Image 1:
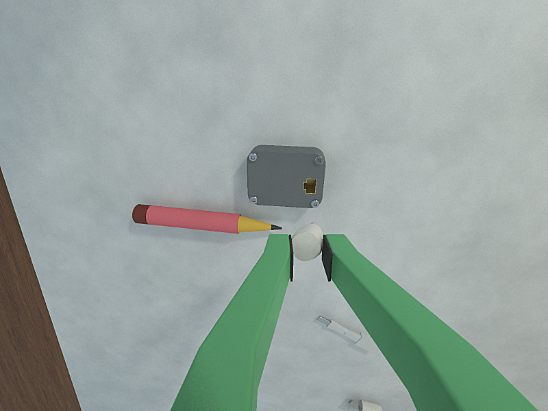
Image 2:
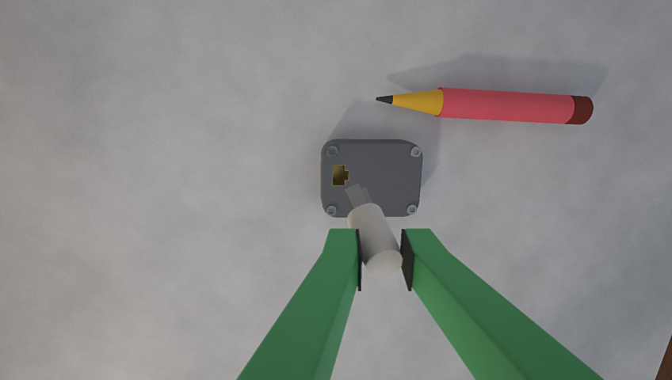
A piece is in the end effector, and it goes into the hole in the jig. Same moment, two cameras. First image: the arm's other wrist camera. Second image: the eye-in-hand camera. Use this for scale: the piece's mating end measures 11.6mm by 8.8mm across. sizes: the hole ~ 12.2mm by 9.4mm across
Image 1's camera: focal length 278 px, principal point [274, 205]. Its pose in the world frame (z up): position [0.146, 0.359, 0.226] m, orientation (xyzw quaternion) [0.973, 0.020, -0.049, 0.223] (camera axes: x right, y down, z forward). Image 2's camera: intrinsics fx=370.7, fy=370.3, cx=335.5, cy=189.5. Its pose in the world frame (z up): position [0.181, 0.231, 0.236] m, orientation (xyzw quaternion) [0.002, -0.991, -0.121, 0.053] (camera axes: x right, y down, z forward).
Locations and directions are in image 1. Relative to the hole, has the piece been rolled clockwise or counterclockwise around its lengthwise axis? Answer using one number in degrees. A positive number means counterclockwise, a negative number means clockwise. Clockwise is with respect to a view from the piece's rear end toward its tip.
27
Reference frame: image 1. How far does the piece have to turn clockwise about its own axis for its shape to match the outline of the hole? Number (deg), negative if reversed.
27
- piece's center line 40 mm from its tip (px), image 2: [384, 262]
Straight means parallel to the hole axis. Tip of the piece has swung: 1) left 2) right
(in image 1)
2
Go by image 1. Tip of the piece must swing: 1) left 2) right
1
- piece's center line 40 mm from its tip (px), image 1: [305, 246]
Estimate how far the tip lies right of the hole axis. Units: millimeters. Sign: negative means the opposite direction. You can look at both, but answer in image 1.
-0.4
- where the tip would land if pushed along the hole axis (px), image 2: [339, 168]
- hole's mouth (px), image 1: [311, 186]
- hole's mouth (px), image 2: [338, 175]
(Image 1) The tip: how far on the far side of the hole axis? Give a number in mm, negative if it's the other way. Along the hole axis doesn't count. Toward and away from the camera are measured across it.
4.4
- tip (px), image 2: [355, 195]
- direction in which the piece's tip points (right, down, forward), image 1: [0.21, -0.06, 0.98]
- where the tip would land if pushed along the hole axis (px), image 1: [310, 191]
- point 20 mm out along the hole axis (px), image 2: [343, 182]
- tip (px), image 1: [312, 232]
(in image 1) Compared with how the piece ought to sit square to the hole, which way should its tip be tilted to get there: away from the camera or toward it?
Toward it
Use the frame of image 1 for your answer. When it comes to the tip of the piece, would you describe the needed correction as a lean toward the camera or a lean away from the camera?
Toward
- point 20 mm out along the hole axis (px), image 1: [311, 196]
